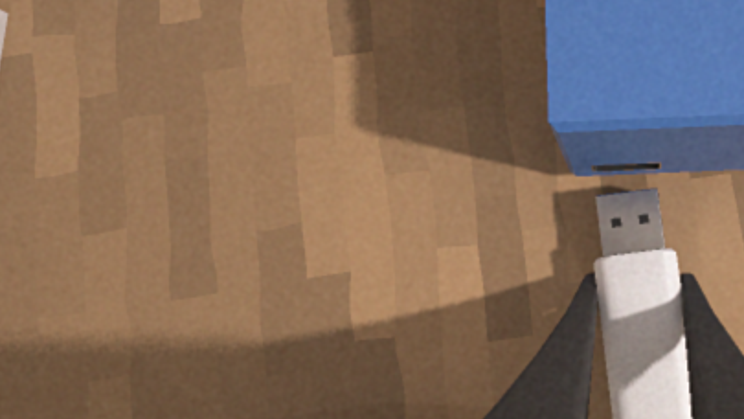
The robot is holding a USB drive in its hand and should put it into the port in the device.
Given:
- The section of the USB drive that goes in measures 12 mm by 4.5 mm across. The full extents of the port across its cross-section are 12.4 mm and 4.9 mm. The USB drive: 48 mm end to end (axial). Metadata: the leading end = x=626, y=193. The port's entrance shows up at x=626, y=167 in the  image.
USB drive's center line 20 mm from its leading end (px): x=639, y=296
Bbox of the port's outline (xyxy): [592, 162, 659, 171]
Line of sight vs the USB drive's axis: 78.9°
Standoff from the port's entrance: 4.1 mm
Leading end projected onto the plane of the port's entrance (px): x=625, y=172

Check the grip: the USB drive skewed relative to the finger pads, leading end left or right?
Left

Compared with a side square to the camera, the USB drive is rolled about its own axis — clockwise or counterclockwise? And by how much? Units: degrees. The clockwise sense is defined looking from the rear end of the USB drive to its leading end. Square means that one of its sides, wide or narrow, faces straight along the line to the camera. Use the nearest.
0.4° clockwise

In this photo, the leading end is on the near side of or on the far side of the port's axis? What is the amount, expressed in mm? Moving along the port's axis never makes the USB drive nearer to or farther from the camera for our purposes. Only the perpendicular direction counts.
4.8 mm to the far side

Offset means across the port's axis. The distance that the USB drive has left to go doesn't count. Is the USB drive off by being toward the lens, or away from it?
Away from the lens, 4.8 mm.

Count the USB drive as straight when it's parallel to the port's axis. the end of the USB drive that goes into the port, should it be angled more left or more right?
right

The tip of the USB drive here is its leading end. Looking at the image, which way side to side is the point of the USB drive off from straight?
Left
